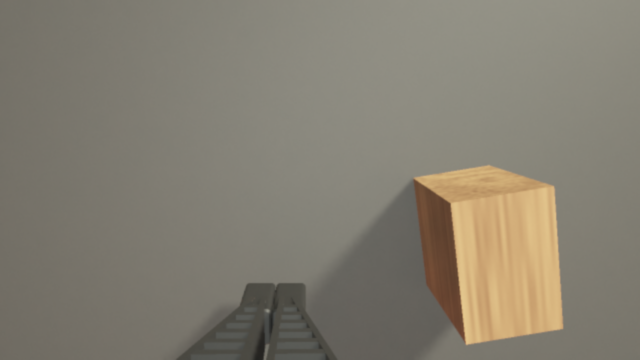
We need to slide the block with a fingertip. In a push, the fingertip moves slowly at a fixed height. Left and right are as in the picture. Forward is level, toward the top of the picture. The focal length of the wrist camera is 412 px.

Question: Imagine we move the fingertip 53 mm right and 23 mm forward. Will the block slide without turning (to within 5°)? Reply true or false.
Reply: false

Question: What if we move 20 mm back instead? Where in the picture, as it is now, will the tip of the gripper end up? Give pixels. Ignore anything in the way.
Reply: (277, 357)

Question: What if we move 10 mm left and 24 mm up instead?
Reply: (228, 341)
